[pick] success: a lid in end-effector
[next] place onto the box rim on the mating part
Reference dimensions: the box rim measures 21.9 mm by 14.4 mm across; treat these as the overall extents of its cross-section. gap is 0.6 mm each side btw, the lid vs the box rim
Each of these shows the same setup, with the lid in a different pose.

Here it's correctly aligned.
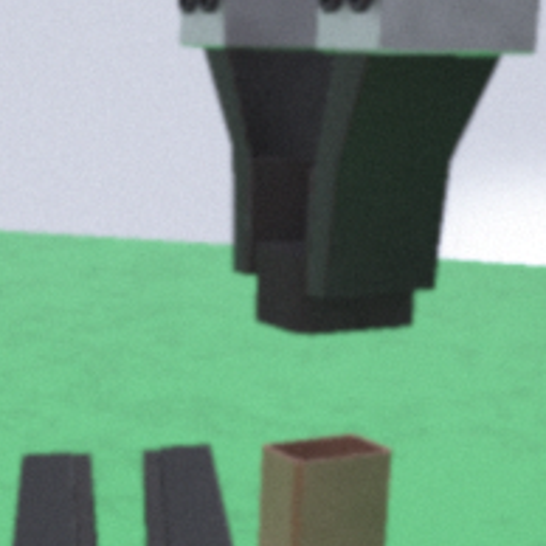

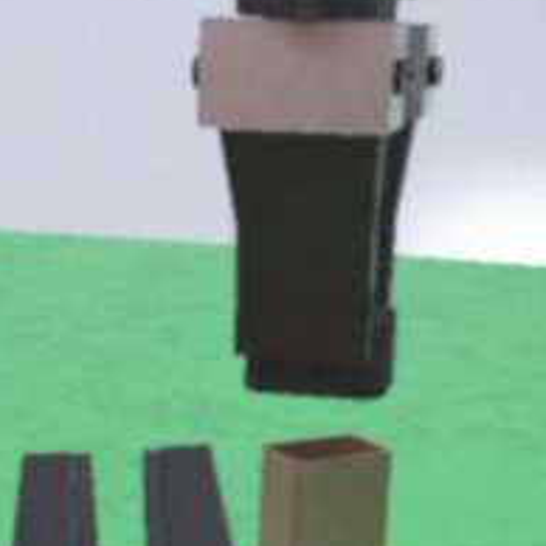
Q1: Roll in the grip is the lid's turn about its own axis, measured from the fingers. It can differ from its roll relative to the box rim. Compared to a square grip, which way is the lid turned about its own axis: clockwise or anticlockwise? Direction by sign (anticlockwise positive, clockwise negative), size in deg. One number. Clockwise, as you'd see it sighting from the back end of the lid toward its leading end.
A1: 0
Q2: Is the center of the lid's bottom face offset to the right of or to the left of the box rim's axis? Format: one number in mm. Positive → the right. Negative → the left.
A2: -2
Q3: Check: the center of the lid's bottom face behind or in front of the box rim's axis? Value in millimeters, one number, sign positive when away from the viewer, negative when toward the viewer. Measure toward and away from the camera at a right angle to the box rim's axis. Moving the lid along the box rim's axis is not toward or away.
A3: +1
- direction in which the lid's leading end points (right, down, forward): [0.01, 0.95, 0.31]
